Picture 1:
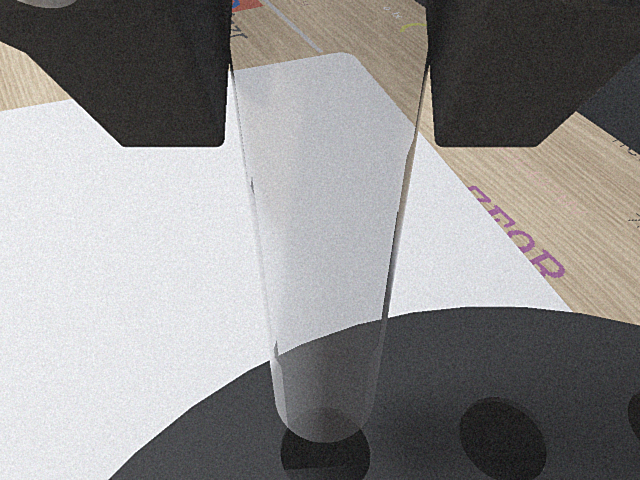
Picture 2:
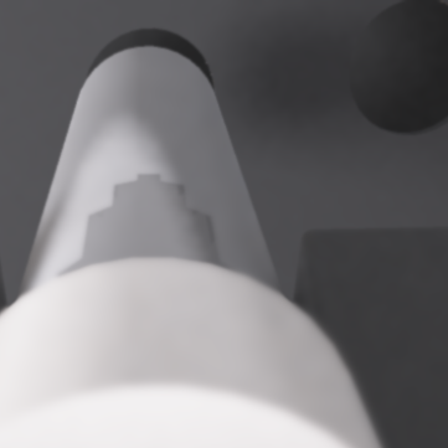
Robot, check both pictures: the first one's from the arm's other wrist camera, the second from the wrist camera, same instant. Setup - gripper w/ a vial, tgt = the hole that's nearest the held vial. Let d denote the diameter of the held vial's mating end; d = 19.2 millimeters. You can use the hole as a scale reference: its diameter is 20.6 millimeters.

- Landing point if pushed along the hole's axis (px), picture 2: (141, 93)

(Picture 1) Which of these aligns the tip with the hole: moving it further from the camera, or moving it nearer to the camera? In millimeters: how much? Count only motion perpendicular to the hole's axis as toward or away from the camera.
Nearer, 0.5 mm

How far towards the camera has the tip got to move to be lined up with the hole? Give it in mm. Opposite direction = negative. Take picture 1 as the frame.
0.5
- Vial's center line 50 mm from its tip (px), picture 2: (148, 234)
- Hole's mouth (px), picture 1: (326, 449)
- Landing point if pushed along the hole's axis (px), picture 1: (320, 447)

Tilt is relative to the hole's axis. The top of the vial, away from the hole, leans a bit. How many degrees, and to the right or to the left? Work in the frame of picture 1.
2° to the left
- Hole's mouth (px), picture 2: (149, 97)
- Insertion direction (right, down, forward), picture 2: [-0.02, -0.40, 0.92]

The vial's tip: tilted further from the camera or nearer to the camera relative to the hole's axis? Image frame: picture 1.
Further

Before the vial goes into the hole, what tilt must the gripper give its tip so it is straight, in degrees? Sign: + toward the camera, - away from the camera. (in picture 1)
+2°
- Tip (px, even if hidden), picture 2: (147, 119)
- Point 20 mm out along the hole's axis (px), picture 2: (154, 119)
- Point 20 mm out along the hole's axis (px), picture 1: (329, 409)
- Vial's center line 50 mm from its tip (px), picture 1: (326, 221)
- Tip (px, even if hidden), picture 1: (324, 395)
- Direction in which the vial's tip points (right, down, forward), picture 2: [0.01, -0.43, 0.90]

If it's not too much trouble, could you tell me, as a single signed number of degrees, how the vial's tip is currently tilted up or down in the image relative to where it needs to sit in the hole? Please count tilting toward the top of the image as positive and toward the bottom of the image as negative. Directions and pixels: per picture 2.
+2°
